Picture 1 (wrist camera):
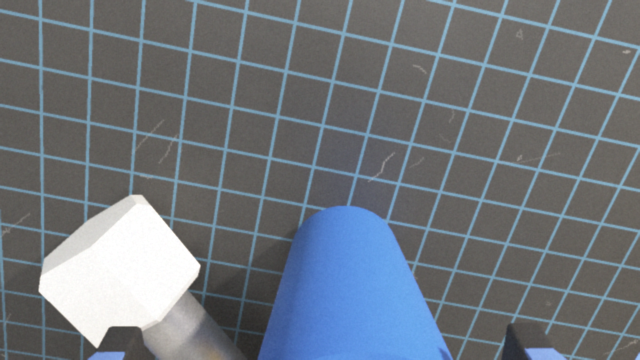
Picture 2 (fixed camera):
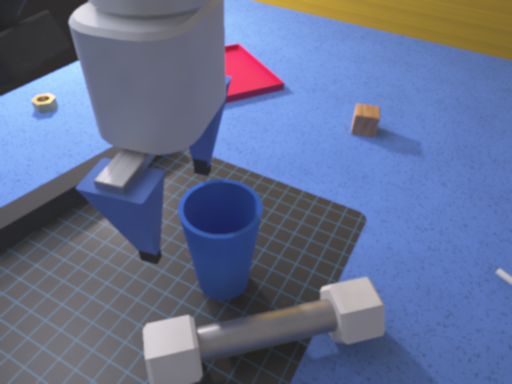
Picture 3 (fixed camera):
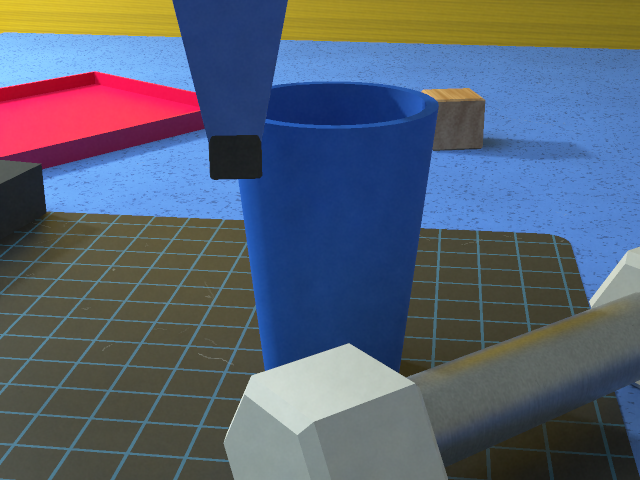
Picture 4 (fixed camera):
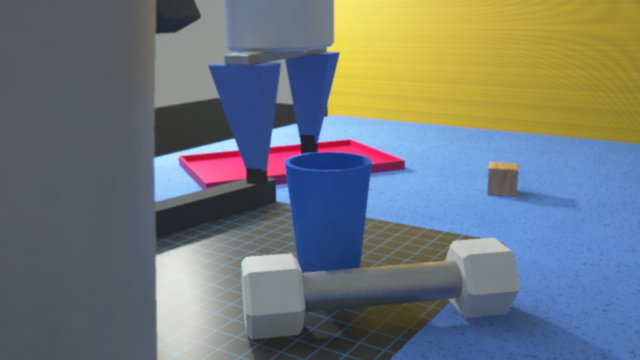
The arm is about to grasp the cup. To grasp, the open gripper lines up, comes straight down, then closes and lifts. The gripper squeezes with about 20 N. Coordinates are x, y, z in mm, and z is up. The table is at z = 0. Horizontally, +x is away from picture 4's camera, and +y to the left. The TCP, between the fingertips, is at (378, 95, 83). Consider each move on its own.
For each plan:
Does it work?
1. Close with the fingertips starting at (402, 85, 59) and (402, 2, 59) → No.
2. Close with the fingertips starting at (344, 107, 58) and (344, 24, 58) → No.
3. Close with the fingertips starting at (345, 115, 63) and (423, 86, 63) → No.
